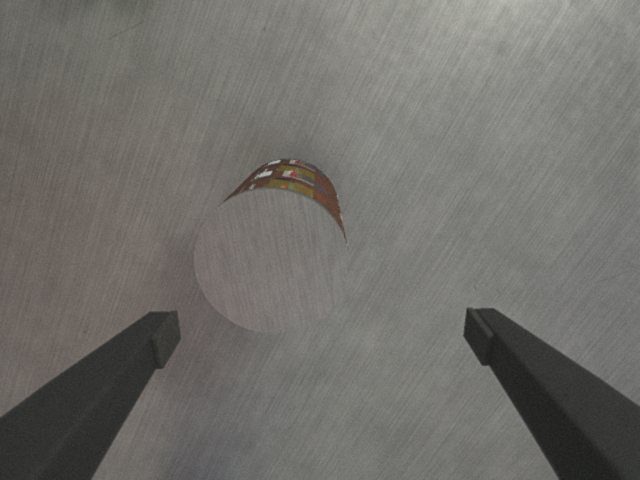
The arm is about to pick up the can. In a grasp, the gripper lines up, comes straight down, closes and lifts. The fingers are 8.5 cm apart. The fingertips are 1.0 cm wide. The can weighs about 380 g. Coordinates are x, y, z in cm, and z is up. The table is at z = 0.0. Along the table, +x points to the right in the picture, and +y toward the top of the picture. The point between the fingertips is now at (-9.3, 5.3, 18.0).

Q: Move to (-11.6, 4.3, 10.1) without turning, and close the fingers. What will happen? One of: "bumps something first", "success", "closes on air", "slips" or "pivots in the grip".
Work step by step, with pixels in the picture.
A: Open fingertips: (187, 257) and (358, 255)
Their height above the table: 10.1 cm
Way in: clear.
The fingers overlap it by 0.9 cm from their tips.
Width at the pads: 7.3 cm
Once gripped, the pads press on it head-on.
Weight: about 380 g
Center of mass: (282, 231), 0.1 cm horizontally from the middle of where it's gripped
The pads can hold that.
Answer: success
